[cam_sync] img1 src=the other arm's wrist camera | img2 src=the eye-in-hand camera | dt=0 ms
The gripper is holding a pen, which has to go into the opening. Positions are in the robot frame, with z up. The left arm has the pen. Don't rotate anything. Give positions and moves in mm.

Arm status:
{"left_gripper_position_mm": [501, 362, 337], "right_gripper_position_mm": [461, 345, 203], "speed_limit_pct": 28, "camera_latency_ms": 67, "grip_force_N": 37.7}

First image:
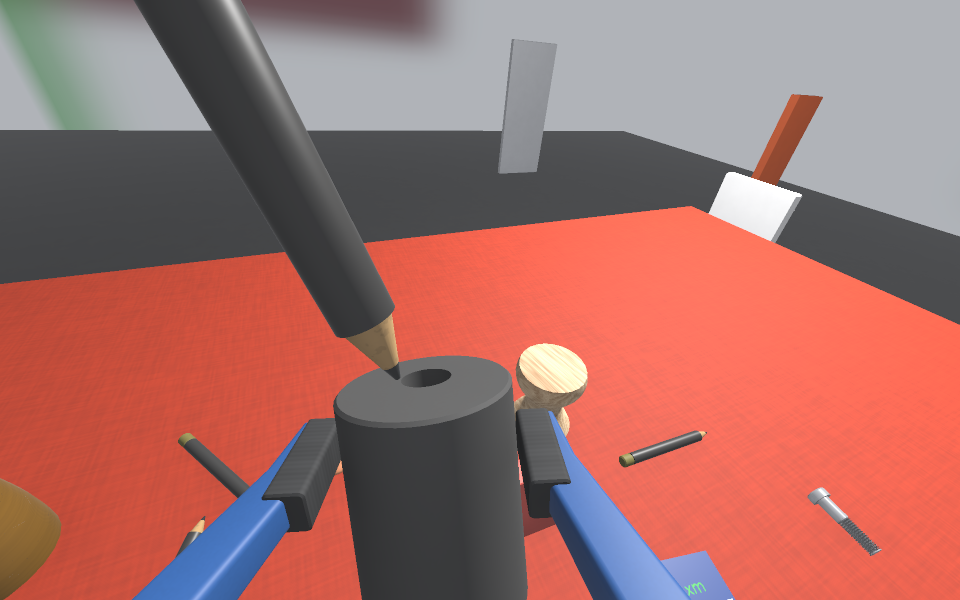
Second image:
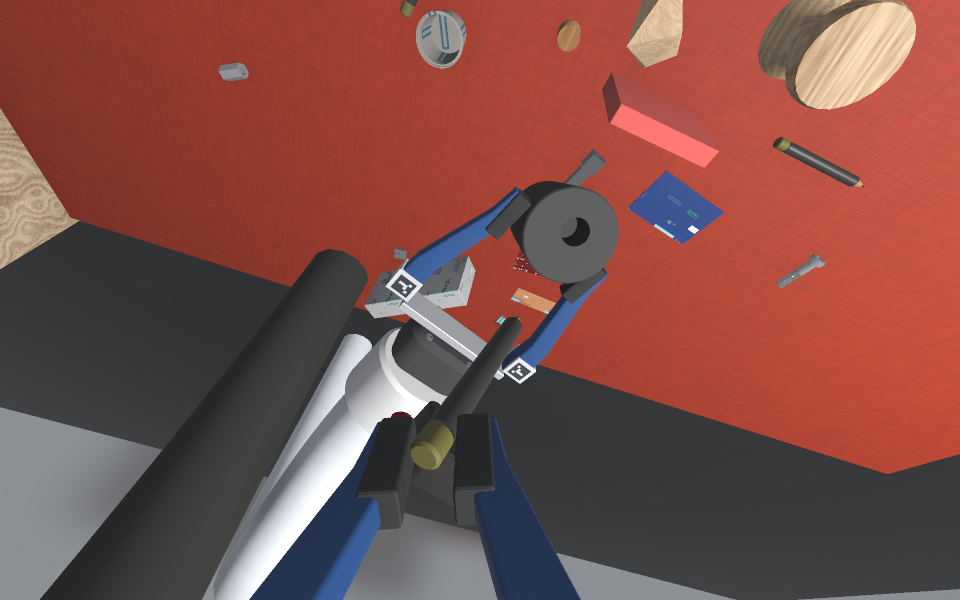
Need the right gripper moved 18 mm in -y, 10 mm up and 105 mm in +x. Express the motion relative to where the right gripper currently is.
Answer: [105, -18, 10]
